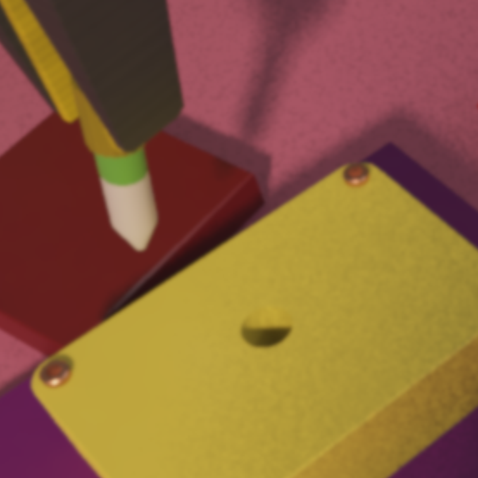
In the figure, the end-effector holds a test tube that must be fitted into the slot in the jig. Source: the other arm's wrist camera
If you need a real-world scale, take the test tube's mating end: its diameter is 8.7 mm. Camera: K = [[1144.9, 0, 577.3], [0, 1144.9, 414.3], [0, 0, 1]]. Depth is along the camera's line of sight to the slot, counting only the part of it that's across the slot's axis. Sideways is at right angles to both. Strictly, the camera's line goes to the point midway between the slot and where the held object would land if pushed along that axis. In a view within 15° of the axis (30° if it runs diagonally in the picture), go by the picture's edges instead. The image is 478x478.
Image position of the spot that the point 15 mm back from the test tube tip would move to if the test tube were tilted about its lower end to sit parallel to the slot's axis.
(113, 195)

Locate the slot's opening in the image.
(266, 327)

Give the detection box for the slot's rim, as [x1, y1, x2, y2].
[240, 306, 292, 347]

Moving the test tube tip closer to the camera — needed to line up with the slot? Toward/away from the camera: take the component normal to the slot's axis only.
Yes

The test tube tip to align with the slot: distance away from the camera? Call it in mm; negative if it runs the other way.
-23.1

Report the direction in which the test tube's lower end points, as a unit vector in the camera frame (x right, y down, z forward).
[-0.15, 0.57, 0.81]

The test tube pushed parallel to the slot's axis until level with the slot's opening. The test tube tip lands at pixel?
(159, 282)

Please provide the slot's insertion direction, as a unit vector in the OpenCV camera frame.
[0.03, 0.54, 0.84]

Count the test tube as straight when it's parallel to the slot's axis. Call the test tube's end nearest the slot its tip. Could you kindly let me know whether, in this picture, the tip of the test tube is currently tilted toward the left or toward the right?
The tip is tilted toward the left.

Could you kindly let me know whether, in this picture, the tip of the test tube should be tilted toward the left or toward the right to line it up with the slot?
The tip should be tilted toward the right.

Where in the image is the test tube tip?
(140, 245)
